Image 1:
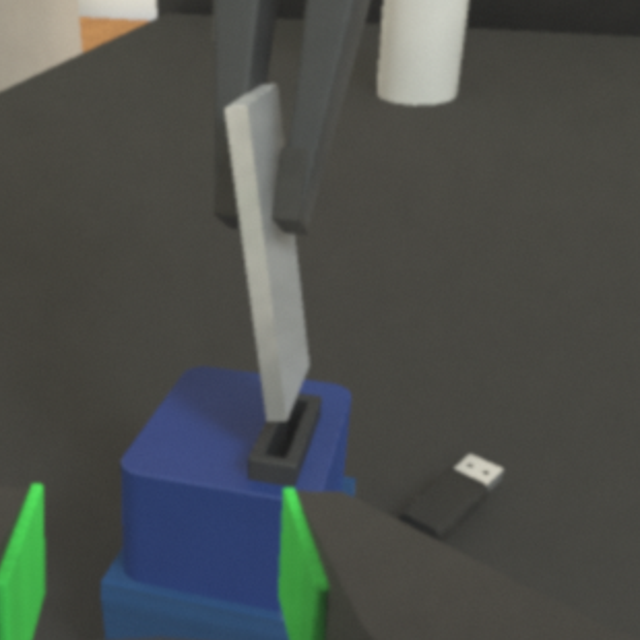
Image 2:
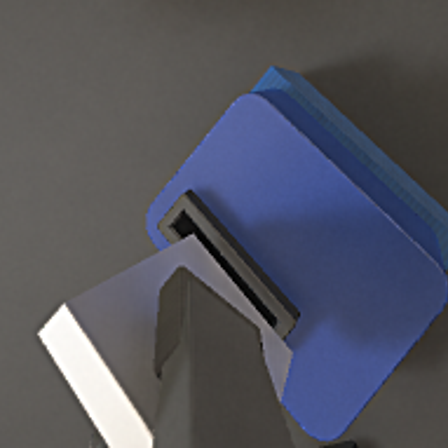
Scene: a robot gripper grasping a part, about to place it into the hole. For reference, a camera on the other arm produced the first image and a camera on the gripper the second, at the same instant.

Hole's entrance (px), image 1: (287, 424)
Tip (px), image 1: (289, 392)
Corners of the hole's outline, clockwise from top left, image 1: (289, 396), (308, 398), (285, 457), (263, 453)
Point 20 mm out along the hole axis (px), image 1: (292, 347)
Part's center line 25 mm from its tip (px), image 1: (277, 294)
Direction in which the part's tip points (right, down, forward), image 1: [0.16, 0.92, 0.37]
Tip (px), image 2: (233, 298)
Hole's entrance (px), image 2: (222, 272)
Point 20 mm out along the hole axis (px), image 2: (194, 305)
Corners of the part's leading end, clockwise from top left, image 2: (193, 233), (293, 352), (278, 371), (180, 249)
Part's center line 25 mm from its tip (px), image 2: (210, 329)
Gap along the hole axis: 6.0 mm
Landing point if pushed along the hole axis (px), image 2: (240, 288)
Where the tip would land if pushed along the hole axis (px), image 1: (287, 414)

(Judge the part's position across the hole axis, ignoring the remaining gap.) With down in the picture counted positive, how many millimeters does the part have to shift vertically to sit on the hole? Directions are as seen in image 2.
-2.7 mm

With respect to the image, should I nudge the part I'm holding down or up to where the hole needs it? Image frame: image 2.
up

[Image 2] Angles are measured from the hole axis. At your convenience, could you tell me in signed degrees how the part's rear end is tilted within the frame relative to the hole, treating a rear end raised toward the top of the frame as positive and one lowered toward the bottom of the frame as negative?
+8°

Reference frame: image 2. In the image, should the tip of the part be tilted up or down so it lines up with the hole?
up

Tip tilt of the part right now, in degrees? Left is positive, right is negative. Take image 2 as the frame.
+5°

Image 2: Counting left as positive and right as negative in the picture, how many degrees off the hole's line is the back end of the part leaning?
-5°

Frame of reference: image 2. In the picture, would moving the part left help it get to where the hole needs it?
Yes

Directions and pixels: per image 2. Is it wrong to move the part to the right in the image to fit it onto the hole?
Yes
